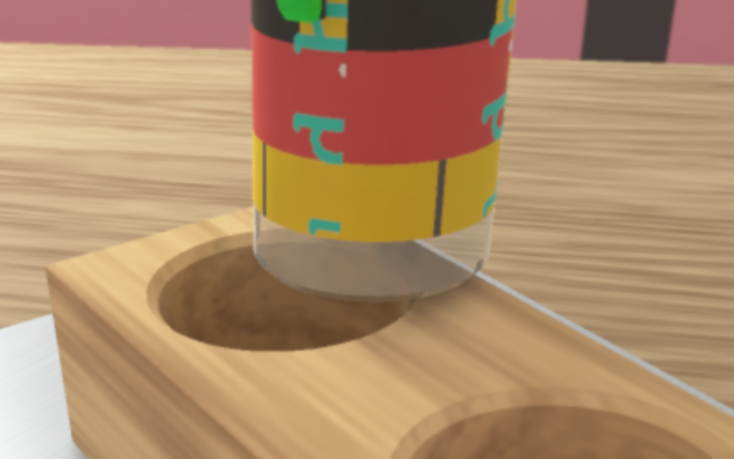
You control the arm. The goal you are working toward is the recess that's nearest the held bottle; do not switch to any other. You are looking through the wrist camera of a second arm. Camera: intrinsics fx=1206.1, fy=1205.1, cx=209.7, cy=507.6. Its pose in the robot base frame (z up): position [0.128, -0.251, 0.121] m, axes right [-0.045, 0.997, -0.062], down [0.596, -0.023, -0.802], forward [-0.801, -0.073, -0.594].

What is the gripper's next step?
Tilt the held bottle's rear end 2° nearer to the camera, pivoting on its lower end. Shift the held bottle 16.0 mm to the left and 4.8 mm nearer to the camera. Then slide it straight in.
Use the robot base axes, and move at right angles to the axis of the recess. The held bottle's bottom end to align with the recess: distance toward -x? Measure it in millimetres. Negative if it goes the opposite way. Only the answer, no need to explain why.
-4.3
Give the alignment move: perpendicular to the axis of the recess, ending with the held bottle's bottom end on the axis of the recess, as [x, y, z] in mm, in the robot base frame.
[4.3, -16.1, 0.0]
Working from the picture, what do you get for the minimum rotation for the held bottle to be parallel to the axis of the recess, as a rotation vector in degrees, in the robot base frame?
[2, 2, 0]
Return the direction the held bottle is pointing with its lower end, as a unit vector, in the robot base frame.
[0.04, -0.03, -1.00]
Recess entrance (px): [282, 284]
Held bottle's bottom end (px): [369, 257]
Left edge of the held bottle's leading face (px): [265, 257]
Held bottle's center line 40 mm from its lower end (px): [380, 27]
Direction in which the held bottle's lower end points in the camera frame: [0.03, 0.83, 0.56]
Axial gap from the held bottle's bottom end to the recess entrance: 2.6 mm
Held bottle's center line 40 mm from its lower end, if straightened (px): [373, 30]
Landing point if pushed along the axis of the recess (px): [369, 270]
